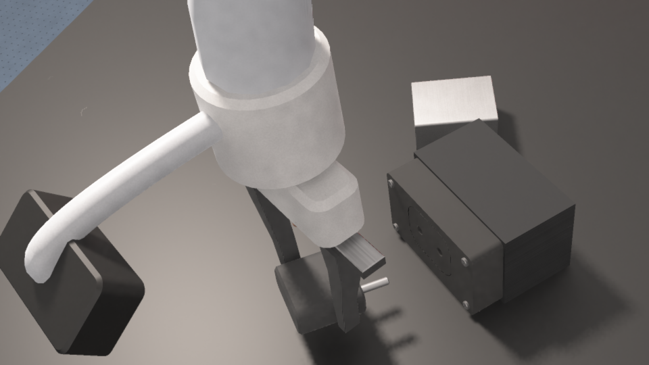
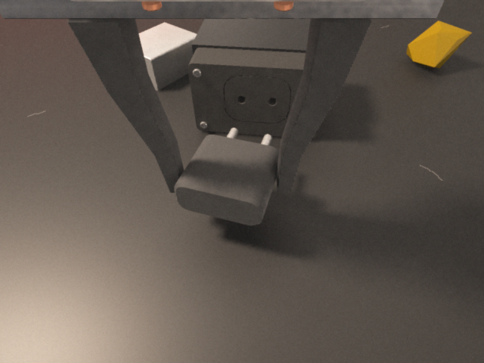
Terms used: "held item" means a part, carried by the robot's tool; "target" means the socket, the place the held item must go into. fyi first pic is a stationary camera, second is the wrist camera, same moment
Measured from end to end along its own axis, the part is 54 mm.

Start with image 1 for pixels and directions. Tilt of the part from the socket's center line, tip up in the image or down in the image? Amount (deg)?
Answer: Down, 10 degrees
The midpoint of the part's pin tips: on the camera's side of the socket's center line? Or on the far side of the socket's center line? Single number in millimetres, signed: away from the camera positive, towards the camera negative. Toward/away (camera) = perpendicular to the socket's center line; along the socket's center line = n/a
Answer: 0.0
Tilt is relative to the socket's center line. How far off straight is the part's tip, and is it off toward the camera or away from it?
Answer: 4°, toward the camera
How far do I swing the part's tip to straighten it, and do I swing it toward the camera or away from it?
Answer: 4°, away from the camera
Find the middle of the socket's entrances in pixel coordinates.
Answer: [429, 240]
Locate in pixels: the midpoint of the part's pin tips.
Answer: [381, 267]
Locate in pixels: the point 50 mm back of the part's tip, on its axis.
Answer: [294, 298]
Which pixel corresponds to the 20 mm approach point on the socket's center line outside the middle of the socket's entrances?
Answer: [399, 257]
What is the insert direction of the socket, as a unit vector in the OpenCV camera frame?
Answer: [0.85, -0.44, 0.28]
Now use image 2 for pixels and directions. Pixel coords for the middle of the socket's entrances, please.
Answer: [256, 100]
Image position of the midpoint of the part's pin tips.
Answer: [251, 133]
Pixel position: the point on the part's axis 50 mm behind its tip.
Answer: [220, 199]
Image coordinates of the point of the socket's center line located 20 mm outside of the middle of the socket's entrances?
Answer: [253, 120]
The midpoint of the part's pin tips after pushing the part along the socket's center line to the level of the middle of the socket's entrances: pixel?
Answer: [256, 100]
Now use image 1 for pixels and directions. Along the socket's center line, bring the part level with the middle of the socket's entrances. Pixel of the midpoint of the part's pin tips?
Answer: [429, 241]
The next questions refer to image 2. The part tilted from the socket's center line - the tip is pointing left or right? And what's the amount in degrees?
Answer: Right, 10 degrees
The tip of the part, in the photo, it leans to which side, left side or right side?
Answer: right
